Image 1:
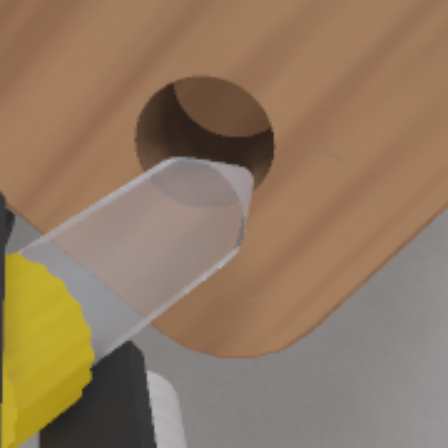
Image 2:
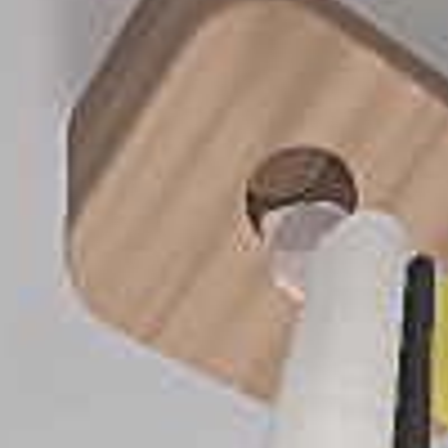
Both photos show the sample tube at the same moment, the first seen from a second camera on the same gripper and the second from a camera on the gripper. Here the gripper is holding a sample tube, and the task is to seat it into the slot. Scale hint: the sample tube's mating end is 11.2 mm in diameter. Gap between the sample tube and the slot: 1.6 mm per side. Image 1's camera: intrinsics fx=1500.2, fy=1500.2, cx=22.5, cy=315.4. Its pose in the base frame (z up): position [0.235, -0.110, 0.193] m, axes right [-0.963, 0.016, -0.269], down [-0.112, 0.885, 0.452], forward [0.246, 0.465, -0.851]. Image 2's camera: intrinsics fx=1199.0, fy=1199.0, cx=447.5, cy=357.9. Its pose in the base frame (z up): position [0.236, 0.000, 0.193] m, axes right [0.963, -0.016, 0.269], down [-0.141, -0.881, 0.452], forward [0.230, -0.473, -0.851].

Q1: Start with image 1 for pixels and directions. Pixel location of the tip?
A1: [240, 179]
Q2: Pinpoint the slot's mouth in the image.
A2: [203, 143]
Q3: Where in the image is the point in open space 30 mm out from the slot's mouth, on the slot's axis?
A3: [145, 267]
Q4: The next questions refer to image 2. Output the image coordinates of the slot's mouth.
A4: [302, 200]
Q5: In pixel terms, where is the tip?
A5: [271, 221]
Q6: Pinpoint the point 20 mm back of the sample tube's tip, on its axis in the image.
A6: [356, 277]
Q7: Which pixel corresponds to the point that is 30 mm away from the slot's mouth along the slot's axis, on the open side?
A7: [349, 296]
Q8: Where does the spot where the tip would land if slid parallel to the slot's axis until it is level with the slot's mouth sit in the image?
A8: [263, 200]
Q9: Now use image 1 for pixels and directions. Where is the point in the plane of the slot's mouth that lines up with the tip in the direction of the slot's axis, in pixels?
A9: [251, 152]
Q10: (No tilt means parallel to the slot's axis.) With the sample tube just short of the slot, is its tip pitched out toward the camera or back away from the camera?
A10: Out toward the camera
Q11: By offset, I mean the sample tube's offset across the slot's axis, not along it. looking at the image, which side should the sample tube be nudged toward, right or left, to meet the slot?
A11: left
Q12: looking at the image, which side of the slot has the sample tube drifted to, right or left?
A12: right
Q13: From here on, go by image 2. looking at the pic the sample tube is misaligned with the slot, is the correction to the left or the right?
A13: to the right
